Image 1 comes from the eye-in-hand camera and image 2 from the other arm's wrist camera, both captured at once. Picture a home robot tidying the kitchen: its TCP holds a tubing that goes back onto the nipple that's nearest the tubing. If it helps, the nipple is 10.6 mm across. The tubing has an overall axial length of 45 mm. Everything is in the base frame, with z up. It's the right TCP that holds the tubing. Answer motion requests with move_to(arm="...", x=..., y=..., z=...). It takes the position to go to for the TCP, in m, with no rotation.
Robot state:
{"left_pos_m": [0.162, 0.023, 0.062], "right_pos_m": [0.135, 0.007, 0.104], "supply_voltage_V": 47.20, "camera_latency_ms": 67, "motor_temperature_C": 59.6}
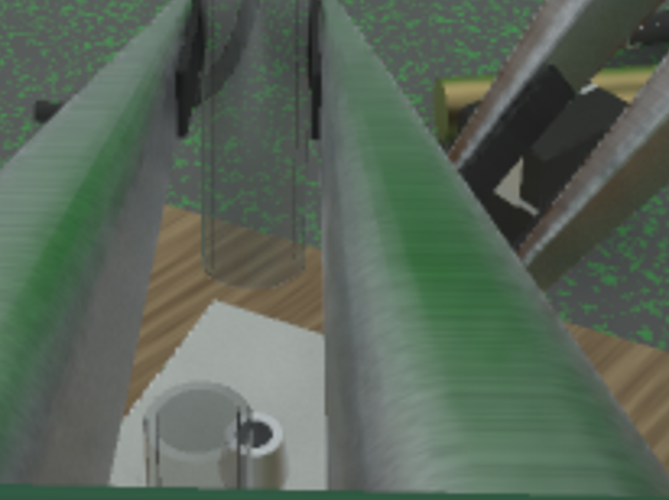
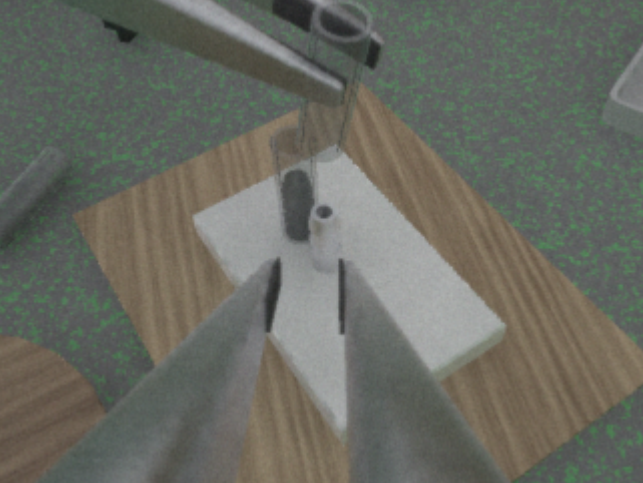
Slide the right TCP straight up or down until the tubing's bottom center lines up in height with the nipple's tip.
move_to(arm="right", x=0.135, y=0.007, z=0.074)
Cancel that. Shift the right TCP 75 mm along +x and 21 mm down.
move_to(arm="right", x=0.210, y=0.007, z=0.083)
